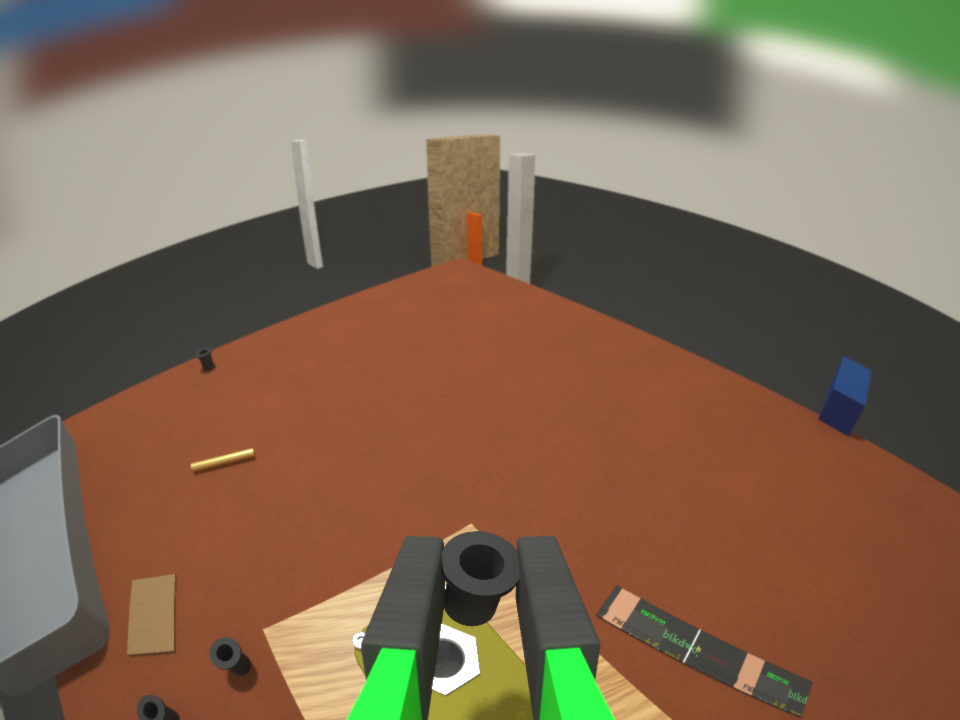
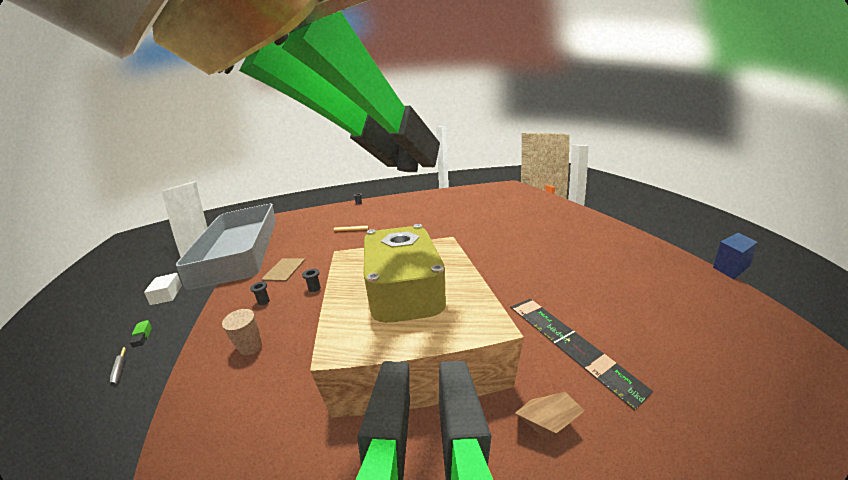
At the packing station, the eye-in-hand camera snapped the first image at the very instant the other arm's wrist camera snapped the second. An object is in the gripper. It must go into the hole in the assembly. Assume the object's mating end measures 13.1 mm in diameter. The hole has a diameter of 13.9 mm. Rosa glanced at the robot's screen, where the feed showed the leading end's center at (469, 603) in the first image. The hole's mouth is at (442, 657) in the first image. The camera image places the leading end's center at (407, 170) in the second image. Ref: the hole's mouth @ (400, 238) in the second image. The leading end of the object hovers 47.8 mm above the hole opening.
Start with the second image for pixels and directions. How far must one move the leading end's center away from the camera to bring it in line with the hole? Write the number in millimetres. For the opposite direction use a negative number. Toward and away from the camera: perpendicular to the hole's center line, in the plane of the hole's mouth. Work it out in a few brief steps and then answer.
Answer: The second image: leading end at (407, 170), hole at (400, 238)
The first image: leading end at (469, 603), hole at (442, 657)
Let g be the gap along the axis, d the offset away from the second image's camera, and s the offset to the right in the second image
s ≈ 8.4 mm
In the second image it looks 42.0 mm out along the axis: 0.93 g + 0.38 d - 0.01 s = 42.0
In the first image it looks 11.9 mm out along the axis: 0.31 g + 0.91 d + 0.27 s = 11.9
Solving: g = 47.5 mm, d = -5.6 mm
Answer: 5.6
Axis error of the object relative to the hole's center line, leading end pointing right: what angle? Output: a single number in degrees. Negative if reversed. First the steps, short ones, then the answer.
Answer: Leading end at (407, 170)
10 mm back along its center line: (409, 155)
If it were straight, that would be at (406, 155)
The difference has a component of 3.1 px right
At about 1.61 px/mm, that's 3.1 / 1.61 = 1.9 mm
Its top leans asin(1.9 / 10) = 11° that way, so its leading end points left
Answer: -11
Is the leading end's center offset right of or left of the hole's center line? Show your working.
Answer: Leading end at (407, 170), hole at (400, 238)
Gap along the axis ≈ 47.8 mm
Pushed straight in, it lands at (412, 240)
Its miss has a component of 12.2 px right
Scale that way ≈ 1.46 px/mm
Offset = 12.2 / 1.46 = 8.4 mm
Answer: right
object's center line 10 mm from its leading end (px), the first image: (476, 581)
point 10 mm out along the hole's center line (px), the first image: (439, 648)
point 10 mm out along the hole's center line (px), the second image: (398, 225)
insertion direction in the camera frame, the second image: [0.06, 0.92, 0.39]
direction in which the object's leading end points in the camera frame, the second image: [-0.13, 0.92, 0.36]
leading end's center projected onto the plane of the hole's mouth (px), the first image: (472, 659)
